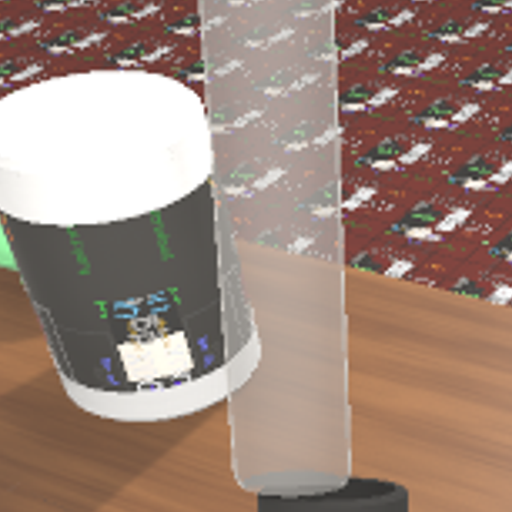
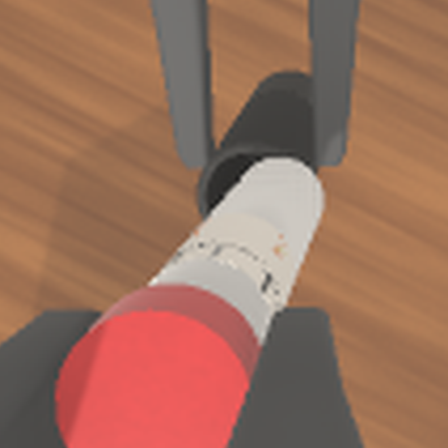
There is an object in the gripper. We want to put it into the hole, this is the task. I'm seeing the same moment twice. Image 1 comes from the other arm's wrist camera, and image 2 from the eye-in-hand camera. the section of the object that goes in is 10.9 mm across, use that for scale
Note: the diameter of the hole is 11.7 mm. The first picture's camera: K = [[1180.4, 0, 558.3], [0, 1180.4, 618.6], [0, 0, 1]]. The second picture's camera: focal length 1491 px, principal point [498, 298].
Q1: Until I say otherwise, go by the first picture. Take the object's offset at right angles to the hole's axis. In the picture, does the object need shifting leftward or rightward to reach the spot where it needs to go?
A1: It needs shifting rightward.

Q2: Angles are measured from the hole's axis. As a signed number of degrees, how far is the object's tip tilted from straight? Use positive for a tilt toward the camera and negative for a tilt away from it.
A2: -4°
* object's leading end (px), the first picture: [293, 482]
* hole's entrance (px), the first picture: [333, 488]
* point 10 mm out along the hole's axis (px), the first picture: [330, 382]
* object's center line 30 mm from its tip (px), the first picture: [274, 142]
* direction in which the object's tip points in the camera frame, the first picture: [-0.03, 0.93, 0.36]
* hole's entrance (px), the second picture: [251, 198]
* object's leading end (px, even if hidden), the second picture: [281, 199]
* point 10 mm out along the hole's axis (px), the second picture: [243, 216]
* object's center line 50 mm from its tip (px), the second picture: [232, 278]
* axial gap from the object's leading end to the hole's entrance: 0.5 mm
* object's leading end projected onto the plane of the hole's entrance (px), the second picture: [281, 198]
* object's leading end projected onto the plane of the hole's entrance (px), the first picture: [293, 488]
